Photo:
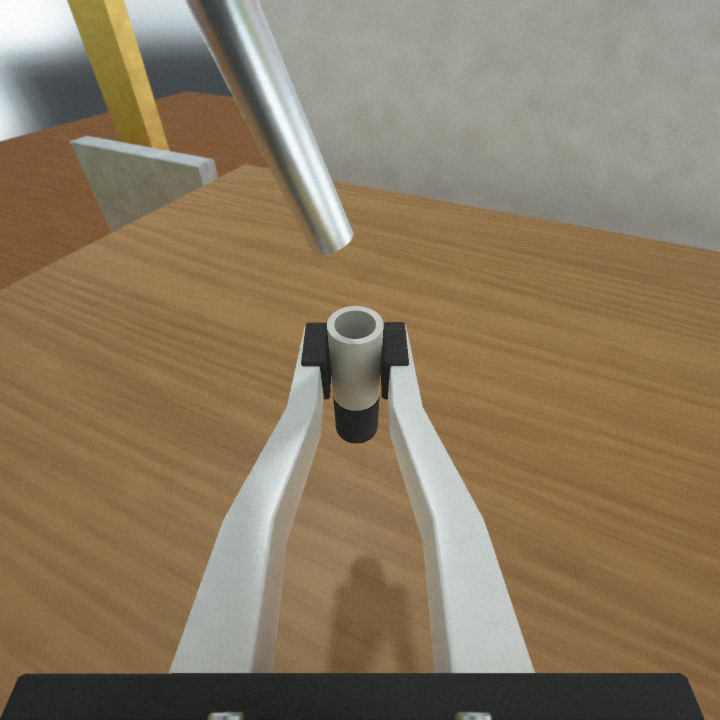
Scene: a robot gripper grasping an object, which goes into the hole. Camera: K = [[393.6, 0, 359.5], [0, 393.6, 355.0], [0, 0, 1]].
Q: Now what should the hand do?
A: Swing the object's back end 20 degrees to the right and 3 degrees nearer to the camera, pivoting on its leading end. Shift the object 5.2 mm to the right. Then guide it straight in.

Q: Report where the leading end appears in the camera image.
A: (331, 241)

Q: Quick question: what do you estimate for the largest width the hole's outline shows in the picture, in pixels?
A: 42 px

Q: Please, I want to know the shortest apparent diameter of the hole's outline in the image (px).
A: 28 px

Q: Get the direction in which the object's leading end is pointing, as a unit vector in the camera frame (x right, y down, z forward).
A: [0.34, 0.66, 0.66]

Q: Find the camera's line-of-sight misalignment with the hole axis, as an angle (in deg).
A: 48 degrees

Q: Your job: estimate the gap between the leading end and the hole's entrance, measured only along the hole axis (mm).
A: 26.5 mm

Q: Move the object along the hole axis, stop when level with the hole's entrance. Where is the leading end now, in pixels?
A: (337, 325)

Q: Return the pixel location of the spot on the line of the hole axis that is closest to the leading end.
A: (353, 240)
